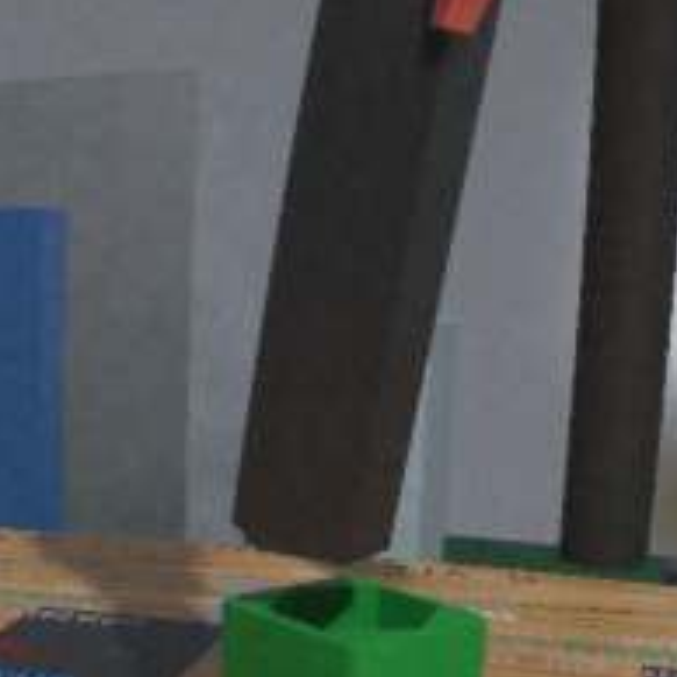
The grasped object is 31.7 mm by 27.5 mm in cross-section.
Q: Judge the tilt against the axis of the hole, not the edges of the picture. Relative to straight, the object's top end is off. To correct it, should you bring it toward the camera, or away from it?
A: away
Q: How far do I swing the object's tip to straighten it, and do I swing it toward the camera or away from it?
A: 8°, toward the camera
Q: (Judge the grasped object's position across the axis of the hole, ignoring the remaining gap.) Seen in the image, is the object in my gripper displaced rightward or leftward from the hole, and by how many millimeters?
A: Leftward, 9 mm
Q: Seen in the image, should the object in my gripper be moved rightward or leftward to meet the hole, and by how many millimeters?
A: Rightward, 9 mm
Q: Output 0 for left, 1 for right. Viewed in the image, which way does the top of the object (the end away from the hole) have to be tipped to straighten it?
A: 0
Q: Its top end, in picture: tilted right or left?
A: right
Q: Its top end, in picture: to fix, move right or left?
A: left
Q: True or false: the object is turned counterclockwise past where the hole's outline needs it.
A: False
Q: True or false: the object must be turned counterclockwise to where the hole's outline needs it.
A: True
